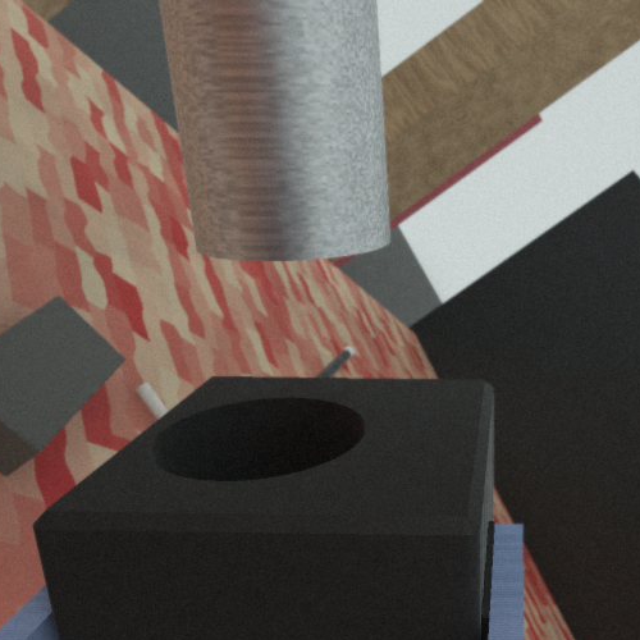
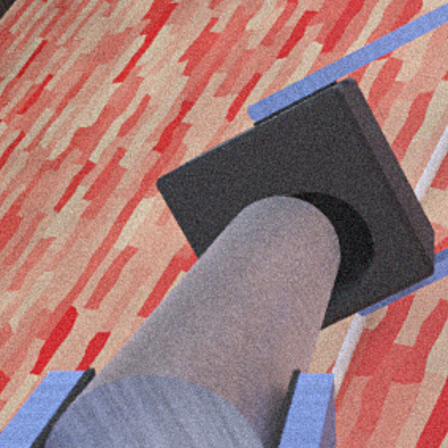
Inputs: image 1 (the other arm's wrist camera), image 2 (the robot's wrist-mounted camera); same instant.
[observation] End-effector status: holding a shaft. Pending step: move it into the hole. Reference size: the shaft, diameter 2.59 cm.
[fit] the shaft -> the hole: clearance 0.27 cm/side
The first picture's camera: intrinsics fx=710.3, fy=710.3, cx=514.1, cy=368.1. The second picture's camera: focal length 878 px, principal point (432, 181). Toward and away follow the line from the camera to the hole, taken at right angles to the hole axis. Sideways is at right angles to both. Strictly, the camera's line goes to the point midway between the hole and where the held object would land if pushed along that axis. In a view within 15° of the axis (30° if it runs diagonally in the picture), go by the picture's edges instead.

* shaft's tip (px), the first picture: (296, 243)
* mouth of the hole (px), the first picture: (262, 433)
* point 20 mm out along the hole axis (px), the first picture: (248, 307)
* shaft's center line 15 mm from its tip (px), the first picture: (285, 129)
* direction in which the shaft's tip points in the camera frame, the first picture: [0.00, 0.94, 0.34]
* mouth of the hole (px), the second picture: (313, 251)
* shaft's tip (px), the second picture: (282, 253)
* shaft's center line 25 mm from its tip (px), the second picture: (263, 286)
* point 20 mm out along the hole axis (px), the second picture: (301, 273)
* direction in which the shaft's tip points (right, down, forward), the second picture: [-0.02, -0.18, 0.98]
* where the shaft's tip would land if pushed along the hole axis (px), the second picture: (301, 222)
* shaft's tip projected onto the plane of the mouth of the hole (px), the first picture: (312, 436)

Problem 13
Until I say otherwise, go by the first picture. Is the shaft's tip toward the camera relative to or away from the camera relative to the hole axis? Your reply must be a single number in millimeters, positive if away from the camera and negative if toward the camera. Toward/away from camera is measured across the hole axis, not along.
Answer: -3.5

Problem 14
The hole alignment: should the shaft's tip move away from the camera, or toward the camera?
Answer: away

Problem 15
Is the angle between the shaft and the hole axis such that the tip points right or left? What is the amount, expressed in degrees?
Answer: 1.1° right

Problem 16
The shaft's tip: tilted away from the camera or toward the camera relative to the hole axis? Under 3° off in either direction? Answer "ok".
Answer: ok

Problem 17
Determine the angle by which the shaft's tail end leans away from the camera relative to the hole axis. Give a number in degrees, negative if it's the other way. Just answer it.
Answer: -1.1

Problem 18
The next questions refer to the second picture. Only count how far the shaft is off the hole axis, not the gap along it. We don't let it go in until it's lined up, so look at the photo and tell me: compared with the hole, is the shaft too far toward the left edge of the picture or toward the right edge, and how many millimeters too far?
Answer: Toward the left edge, 6.3 mm
